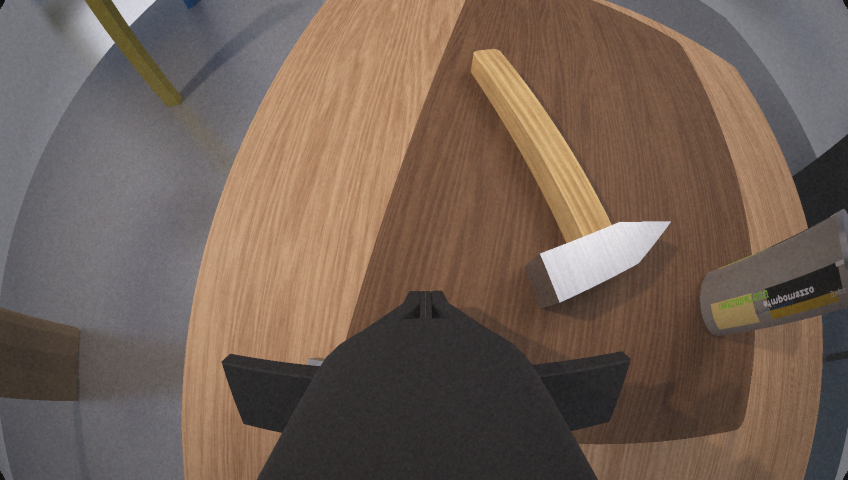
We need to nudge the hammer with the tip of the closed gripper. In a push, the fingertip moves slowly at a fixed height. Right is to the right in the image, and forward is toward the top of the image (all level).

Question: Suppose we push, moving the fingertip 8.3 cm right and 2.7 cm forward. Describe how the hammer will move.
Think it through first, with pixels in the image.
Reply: The push goes from (425, 303) to (570, 250).
In the image, it goes mostly right.
The center of mass is at (591, 244).
The push's line passes through the center of mass.
Pushing right, through the center of mass, slides it with almost no turn.
Answer: It slides along with almost no turn.

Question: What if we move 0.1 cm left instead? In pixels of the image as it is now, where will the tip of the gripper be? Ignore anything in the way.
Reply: (423, 303)

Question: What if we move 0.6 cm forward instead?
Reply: (425, 291)

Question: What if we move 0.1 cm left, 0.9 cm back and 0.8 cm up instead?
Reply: (423, 320)

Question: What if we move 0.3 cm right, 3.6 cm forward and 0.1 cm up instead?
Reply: (431, 235)

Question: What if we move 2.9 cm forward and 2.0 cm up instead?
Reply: (425, 236)

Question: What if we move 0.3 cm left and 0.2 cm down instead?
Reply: (419, 303)
